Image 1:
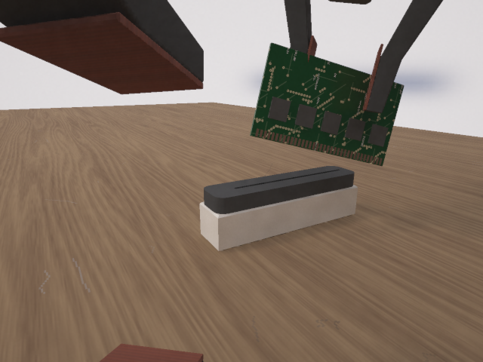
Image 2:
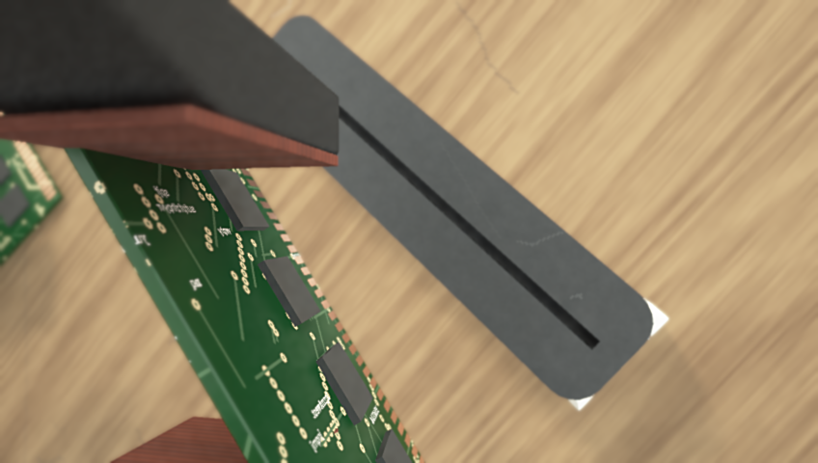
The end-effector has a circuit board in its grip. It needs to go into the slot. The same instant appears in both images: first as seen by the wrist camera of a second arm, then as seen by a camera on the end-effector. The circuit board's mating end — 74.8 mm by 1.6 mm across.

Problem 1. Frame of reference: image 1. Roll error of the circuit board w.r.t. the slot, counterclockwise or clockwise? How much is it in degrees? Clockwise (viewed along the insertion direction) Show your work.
Across its leading end, its midline runs from x=253, y=136 to x=379, y=165
Matched to the slot, that would run from x=262, y=138 to x=365, y=162
So it's rolled about 16° clockwise
So: 16° clockwise

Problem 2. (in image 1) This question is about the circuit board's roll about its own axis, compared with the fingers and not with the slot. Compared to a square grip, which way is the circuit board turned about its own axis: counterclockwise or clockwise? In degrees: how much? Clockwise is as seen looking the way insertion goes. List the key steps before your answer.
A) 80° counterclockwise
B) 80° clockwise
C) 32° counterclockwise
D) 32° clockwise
Across its leading end, its midline runs from x=253, y=136 to x=379, y=165
Square in the fingers, that would run from x=252, y=137 to x=395, y=168
So it's rolled about 32° counterclockwise
So: C

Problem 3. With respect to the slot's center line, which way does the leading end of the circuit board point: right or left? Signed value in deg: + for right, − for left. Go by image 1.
-10

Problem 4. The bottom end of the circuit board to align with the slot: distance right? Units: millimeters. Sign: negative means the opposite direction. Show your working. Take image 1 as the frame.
Leading end at x=320, y=151, slot at x=292, y=178
Gap along the axis ≈ 19.5 mm
Pushed straight in, it lands at x=317, y=188
Its miss has a component of 25.6 px right
Scale that way ≈ 1.86 px/mm
Offset = 25.6 / 1.86 = 13.8 mm
So: -13.8

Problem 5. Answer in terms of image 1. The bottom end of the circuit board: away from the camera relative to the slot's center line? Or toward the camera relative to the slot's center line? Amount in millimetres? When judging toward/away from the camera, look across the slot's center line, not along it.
16.7 mm toward

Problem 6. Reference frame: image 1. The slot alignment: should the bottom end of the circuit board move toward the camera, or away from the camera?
Away

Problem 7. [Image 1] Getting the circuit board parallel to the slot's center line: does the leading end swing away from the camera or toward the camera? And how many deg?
13° away

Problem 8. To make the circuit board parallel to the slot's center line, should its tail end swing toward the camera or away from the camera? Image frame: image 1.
Toward
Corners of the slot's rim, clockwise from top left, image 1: x=235, y=187, x=337, y=169, x=339, y=170, x=237, y=188
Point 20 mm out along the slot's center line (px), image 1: x=293, y=143
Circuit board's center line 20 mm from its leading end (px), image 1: x=329, y=112
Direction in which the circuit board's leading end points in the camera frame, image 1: [-0.22, 0.97, 0.11]
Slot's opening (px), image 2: x=435, y=199
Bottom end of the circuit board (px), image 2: x=307, y=275
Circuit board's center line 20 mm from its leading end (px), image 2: x=264, y=289
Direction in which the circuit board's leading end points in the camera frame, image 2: [0.09, 0.00, 1.00]
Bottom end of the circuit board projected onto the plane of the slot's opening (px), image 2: x=357, y=282
